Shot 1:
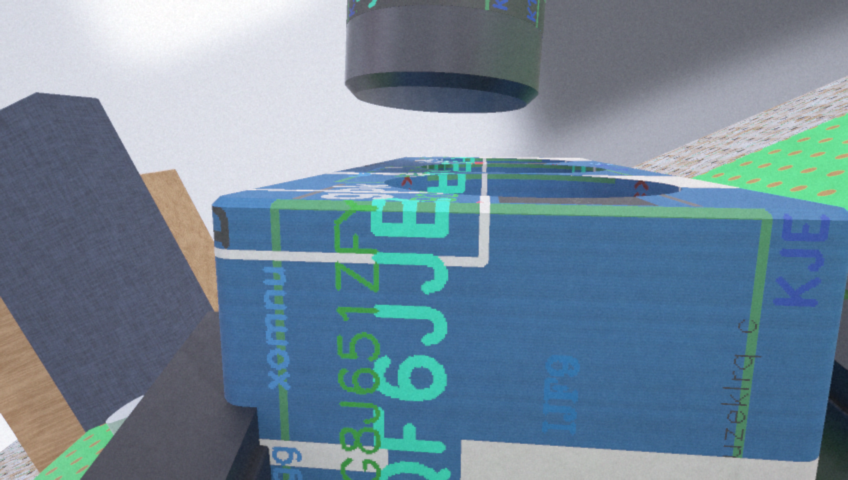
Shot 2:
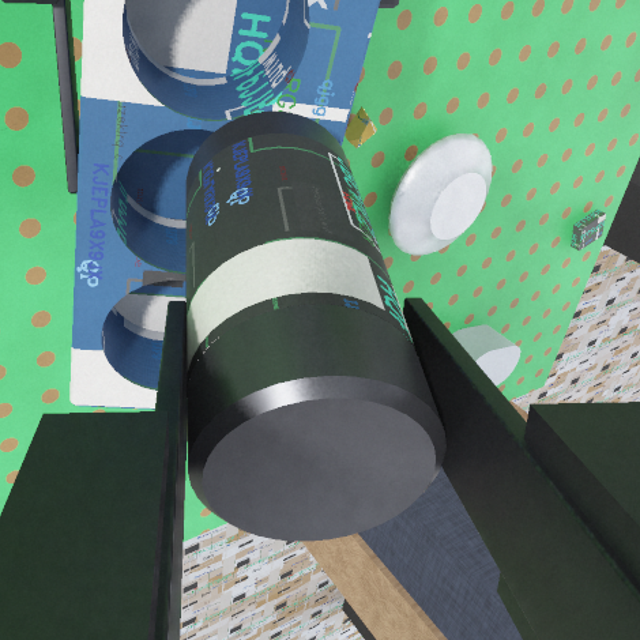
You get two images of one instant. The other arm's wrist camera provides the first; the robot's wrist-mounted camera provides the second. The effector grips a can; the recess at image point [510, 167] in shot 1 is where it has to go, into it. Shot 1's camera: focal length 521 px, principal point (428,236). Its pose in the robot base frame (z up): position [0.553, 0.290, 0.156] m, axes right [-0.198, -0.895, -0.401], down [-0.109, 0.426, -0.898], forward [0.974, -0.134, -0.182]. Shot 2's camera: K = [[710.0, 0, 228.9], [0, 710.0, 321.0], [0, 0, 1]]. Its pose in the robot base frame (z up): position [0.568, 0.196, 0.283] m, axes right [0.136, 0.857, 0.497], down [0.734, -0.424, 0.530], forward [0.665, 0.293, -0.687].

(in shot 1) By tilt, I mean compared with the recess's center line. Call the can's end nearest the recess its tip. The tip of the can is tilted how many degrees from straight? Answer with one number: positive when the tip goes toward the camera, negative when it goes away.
+4.4°
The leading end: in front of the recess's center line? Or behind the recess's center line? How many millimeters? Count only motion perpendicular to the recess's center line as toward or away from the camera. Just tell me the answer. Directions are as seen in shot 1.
In front, 14 mm
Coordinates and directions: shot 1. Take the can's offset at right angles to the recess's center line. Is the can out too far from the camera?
No
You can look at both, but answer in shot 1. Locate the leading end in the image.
(440,102)
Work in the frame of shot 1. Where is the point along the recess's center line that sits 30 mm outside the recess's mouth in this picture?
(516,24)
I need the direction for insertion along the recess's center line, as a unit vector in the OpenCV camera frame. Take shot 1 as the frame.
[-0.01, 0.98, 0.18]
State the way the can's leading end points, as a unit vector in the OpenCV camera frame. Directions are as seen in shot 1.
[-0.05, 0.99, 0.11]
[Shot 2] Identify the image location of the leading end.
(267,184)
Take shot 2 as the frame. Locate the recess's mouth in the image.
(191,206)
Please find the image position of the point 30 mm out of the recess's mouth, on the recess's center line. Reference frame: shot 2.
(200,272)
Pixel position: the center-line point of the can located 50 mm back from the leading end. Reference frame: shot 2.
(293,332)
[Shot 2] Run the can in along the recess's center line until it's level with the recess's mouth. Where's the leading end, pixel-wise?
(259,160)
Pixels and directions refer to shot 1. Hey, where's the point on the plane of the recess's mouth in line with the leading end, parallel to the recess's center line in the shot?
(439,170)
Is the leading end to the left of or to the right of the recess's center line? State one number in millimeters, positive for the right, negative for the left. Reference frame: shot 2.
19
